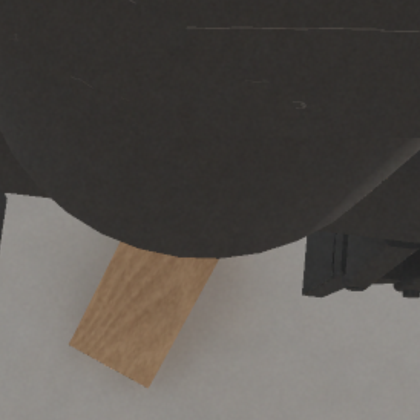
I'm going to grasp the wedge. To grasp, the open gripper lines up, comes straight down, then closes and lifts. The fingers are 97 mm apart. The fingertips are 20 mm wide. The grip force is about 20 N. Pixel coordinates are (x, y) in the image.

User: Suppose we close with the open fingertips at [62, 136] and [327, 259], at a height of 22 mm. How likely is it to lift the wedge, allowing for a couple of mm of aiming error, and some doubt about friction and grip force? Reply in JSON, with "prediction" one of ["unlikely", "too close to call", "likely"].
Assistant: {"prediction": "likely"}
